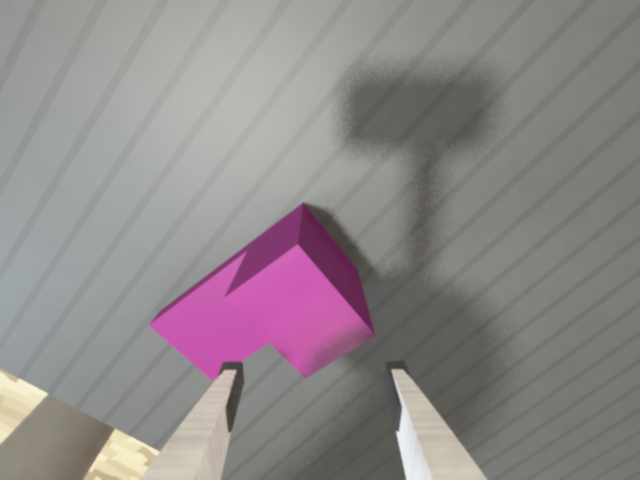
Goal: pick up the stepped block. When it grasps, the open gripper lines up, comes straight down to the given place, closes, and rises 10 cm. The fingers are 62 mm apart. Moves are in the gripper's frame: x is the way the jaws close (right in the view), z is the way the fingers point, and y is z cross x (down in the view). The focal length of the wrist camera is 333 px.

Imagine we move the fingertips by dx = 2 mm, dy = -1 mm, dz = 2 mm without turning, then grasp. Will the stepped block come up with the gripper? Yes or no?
No

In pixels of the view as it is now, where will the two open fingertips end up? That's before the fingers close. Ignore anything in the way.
[247, 368] and [387, 368]

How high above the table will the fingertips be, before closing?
67 mm

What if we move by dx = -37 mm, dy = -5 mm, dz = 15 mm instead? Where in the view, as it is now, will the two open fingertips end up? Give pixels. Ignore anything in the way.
[170, 341] and [301, 341]

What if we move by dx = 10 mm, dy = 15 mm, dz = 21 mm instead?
[272, 366] and [392, 365]
